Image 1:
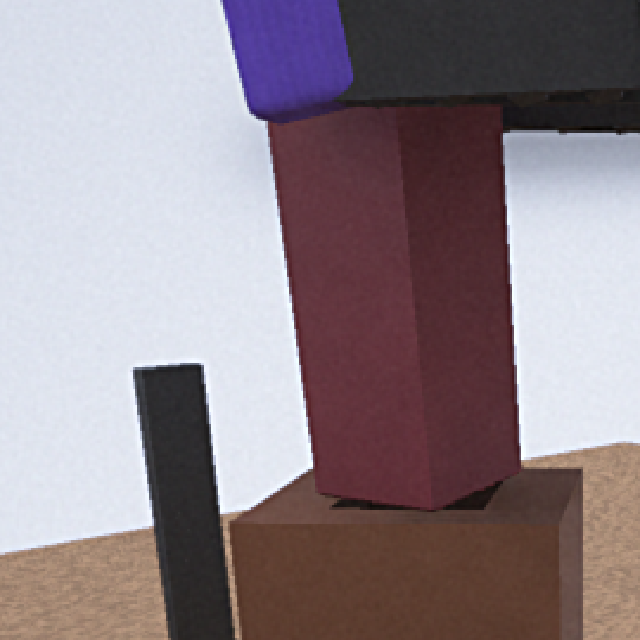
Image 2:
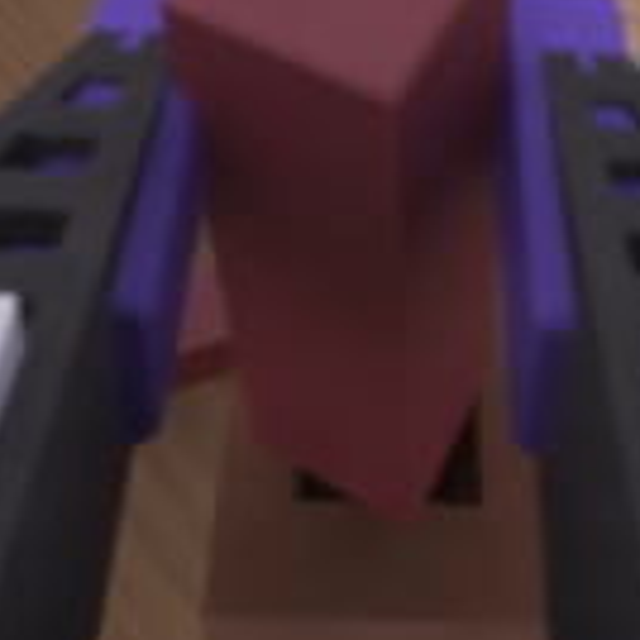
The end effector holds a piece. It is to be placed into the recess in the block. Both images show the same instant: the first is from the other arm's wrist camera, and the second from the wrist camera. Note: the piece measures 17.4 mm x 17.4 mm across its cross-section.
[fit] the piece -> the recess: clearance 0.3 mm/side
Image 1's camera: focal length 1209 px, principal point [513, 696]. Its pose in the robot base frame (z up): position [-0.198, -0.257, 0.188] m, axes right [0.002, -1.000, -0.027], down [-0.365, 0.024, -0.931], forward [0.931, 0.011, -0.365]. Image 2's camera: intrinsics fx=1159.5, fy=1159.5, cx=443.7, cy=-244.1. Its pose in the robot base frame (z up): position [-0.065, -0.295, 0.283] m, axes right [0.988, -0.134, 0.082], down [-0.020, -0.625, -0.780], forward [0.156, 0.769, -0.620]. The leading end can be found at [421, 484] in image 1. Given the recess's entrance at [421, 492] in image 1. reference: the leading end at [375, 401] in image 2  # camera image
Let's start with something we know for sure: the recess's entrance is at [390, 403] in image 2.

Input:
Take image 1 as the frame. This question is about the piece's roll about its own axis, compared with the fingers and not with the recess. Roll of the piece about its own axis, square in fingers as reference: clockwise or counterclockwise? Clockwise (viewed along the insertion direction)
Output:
clockwise
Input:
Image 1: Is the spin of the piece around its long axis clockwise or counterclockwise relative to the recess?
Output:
clockwise
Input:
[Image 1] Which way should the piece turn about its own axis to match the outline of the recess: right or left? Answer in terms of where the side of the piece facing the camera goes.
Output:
right
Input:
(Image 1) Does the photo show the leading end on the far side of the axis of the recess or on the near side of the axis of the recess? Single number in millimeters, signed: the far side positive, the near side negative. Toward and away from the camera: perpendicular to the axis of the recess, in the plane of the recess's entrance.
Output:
-1.6
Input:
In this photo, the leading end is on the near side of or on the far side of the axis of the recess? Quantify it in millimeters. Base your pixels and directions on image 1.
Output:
near side, 1.6 mm
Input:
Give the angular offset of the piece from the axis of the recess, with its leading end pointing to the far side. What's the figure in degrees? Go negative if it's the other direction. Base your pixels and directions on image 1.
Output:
4
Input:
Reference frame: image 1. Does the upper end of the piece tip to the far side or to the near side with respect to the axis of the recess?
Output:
near side
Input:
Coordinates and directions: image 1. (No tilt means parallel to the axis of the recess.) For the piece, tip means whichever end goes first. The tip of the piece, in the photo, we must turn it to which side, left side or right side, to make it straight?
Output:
left
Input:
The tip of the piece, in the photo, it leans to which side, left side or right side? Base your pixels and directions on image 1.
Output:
right
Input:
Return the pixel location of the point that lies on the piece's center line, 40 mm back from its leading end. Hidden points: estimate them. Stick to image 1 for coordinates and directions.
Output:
[385, 112]
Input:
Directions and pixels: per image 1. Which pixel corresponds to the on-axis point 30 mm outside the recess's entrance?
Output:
[406, 225]
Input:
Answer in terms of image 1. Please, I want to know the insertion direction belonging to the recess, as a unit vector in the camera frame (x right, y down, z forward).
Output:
[0.03, 0.93, 0.36]
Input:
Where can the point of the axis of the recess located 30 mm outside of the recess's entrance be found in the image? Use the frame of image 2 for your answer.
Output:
[409, 250]
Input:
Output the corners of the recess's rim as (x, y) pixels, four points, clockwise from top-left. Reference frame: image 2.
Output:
[308, 311], [476, 316], [482, 505], [292, 501]
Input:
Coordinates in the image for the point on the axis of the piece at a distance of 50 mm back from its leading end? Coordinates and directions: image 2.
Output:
[354, 90]
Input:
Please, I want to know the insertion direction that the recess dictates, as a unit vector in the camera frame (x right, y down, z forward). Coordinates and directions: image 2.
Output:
[-0.08, 0.78, 0.62]
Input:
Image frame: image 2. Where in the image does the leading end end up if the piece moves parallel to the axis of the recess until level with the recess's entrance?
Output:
[375, 406]
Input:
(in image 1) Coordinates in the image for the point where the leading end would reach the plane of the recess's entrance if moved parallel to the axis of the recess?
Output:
[421, 495]
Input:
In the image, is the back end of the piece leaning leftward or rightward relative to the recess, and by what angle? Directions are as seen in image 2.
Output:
Leftward, 5°
